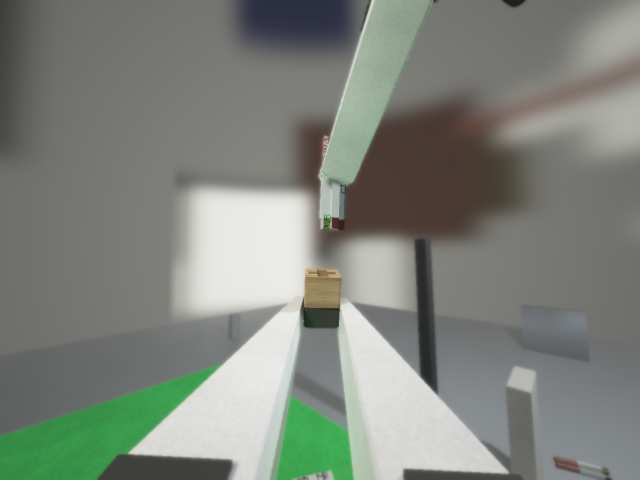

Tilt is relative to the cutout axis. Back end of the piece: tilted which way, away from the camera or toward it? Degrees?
Away from the camera, 11°
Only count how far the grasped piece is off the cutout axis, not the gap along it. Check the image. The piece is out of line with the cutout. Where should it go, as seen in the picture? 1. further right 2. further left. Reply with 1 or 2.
2
